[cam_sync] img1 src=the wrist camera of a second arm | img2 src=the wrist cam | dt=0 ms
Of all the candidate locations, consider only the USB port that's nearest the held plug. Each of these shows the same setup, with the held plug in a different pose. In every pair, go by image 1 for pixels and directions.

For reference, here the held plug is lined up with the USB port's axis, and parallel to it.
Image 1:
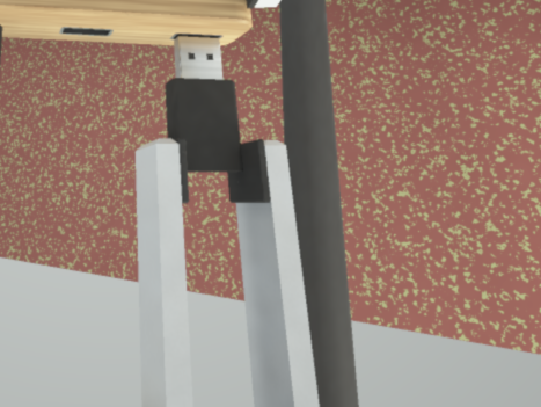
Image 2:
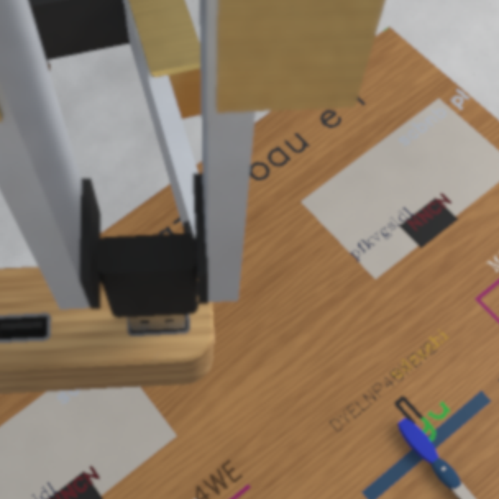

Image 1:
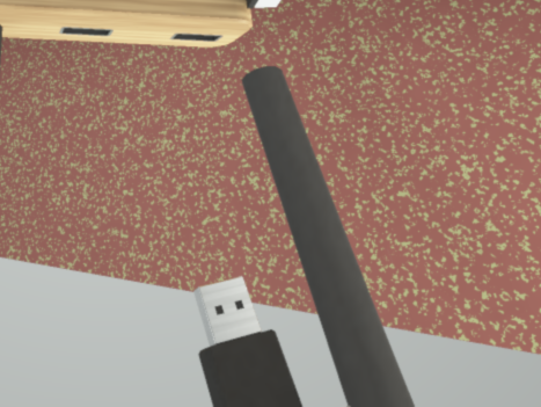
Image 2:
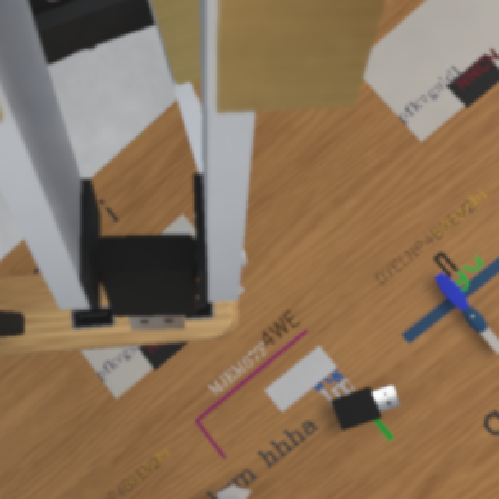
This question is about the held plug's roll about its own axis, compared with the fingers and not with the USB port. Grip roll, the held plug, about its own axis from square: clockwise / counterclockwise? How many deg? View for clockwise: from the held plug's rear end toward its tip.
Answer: 1.3° clockwise

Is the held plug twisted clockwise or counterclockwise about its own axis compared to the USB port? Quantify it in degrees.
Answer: 1.3° clockwise

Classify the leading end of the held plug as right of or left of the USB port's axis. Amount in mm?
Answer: 1 mm right

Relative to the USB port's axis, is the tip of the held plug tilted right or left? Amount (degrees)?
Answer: 15.5° left

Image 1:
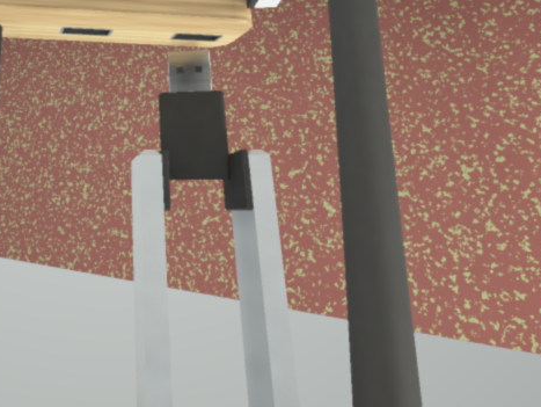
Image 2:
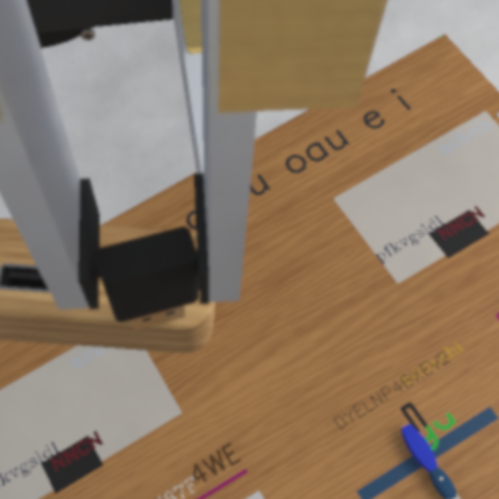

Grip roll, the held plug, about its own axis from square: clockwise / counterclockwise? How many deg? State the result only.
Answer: 13.0° counterclockwise

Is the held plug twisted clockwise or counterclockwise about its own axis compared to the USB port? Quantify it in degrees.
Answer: 20.4° counterclockwise

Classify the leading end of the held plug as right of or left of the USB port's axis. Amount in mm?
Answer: 3 mm left

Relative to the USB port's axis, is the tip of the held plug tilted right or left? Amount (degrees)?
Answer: 0.3° right
